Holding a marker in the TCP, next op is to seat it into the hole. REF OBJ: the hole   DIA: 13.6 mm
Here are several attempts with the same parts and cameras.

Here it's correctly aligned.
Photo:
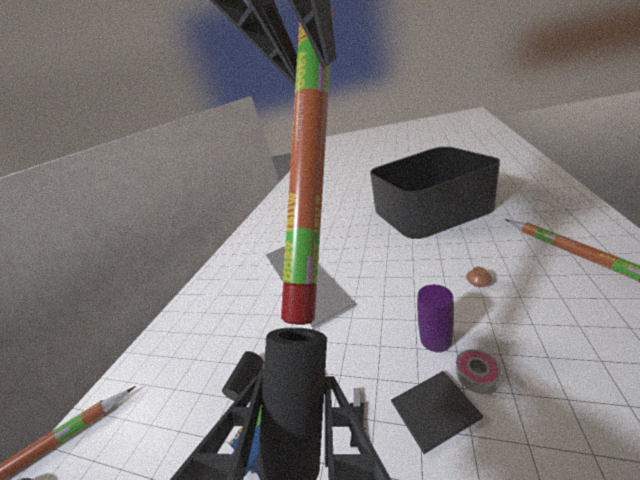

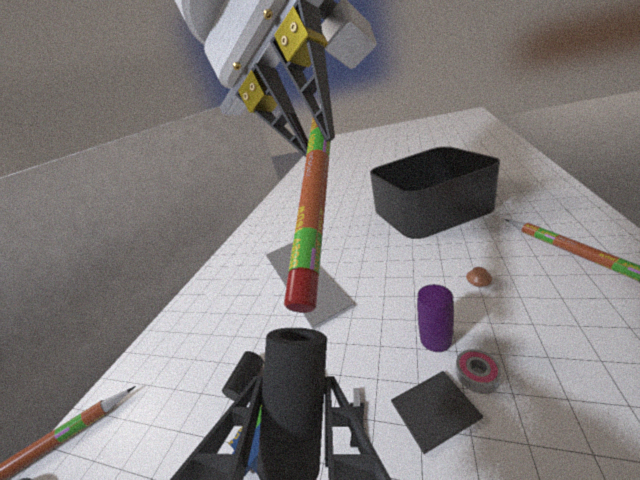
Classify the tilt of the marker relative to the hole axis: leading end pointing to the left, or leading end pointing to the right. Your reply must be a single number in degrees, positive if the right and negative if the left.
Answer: -3
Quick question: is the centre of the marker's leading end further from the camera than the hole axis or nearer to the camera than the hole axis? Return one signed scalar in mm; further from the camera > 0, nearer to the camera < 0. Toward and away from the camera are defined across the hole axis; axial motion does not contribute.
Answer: 4.2
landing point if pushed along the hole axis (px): [298, 332]
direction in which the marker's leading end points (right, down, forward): [-0.08, 0.84, -0.53]

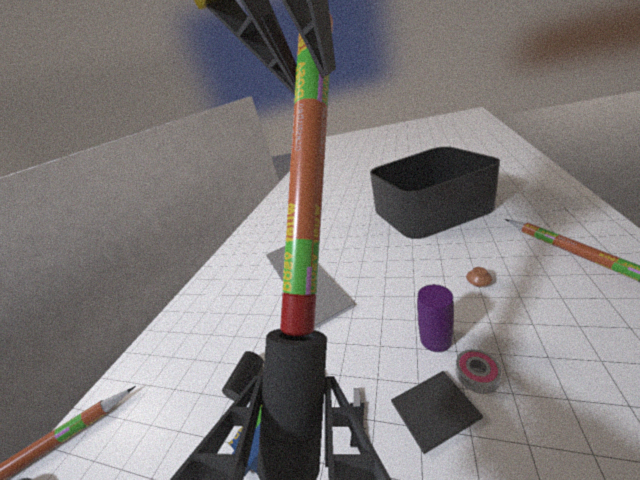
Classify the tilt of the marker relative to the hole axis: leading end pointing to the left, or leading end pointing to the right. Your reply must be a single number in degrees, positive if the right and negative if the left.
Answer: 0
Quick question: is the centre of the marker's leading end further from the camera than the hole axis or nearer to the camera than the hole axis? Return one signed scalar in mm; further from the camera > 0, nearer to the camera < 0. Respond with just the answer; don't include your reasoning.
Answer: 0.1
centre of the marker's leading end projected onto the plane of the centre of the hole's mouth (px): [296, 335]
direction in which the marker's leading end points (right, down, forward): [-0.06, 1.00, -0.04]

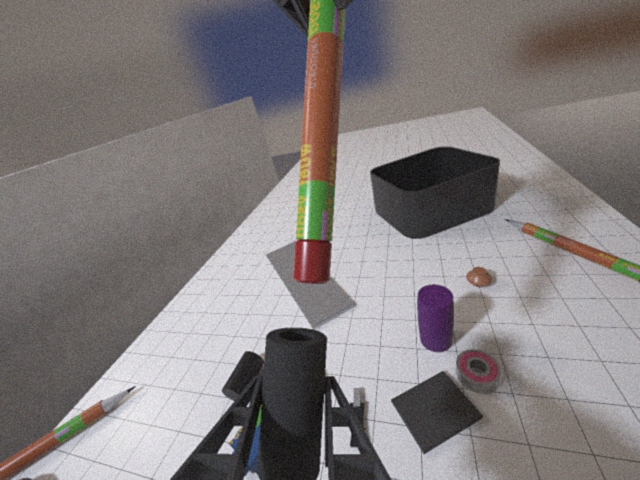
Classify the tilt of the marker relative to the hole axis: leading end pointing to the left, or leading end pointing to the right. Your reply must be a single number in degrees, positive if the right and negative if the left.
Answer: 0
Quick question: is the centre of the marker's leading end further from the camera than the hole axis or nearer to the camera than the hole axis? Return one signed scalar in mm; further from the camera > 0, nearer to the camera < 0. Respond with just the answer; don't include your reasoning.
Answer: -7.3
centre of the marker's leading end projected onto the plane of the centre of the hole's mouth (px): [307, 342]
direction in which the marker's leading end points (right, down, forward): [-0.06, 1.00, -0.04]

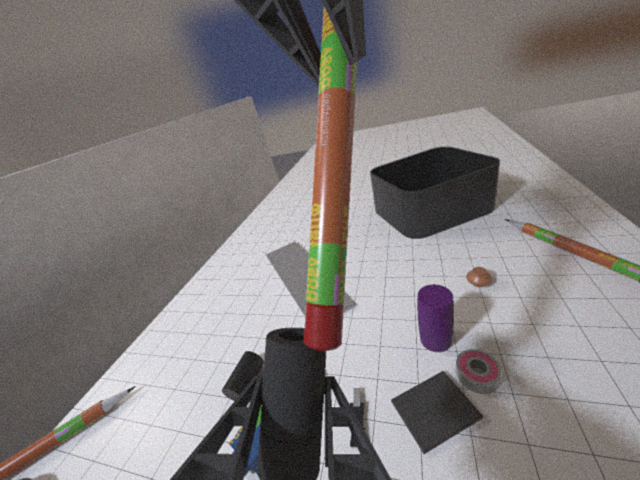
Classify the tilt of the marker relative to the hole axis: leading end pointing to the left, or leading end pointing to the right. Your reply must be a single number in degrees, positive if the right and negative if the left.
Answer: 0
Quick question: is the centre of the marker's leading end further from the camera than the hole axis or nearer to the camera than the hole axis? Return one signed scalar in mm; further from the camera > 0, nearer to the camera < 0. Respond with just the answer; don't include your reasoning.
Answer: -9.9
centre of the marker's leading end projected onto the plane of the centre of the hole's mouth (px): [322, 345]
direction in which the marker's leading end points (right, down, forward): [-0.06, 1.00, -0.04]

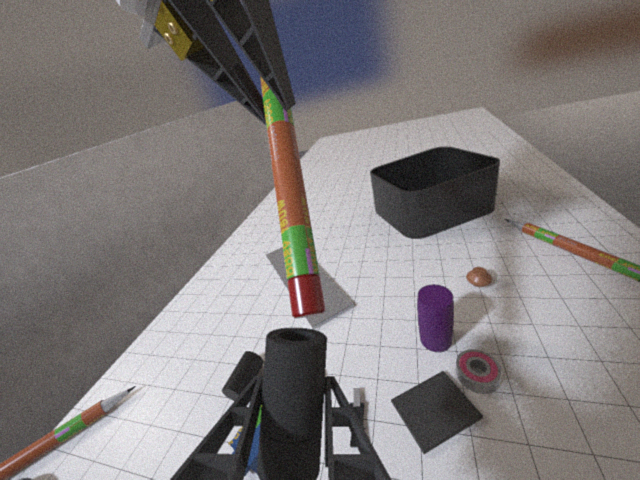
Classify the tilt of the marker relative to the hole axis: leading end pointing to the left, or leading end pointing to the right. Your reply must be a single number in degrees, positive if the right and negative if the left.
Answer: 12
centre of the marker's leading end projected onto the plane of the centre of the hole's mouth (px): [308, 336]
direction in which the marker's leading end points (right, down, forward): [0.17, 0.94, -0.31]

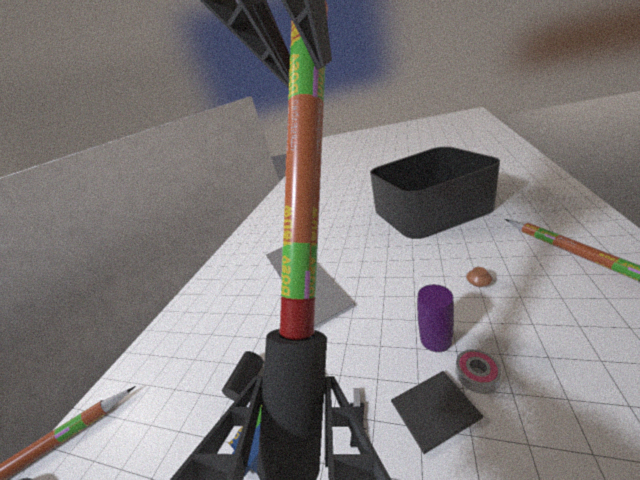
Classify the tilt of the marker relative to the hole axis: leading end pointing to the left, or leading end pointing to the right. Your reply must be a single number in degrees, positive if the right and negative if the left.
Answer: 1
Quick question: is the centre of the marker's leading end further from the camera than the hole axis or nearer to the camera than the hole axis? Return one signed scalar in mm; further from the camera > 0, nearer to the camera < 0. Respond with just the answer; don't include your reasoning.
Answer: 0.0
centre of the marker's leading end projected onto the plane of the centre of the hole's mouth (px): [296, 335]
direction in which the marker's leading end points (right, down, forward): [-0.04, 1.00, 0.02]

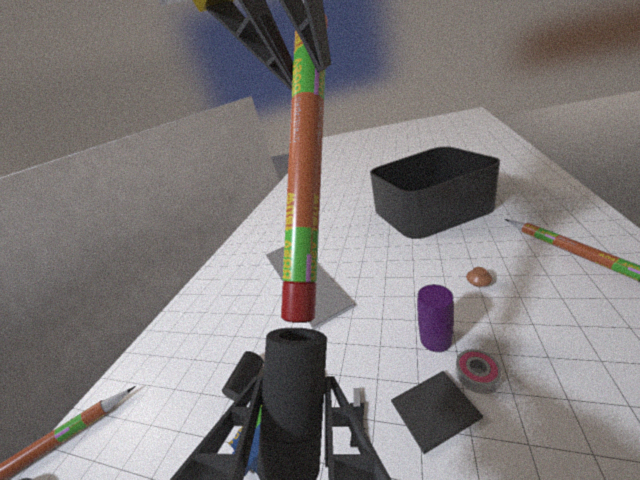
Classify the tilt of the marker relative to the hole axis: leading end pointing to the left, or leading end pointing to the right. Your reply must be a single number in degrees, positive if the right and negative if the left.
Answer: 1
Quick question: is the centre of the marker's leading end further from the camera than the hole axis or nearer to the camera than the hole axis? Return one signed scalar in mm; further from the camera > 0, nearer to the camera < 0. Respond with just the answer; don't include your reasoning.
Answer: 0.0
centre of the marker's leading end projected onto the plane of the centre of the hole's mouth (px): [297, 335]
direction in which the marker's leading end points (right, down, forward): [-0.04, 1.00, -0.08]
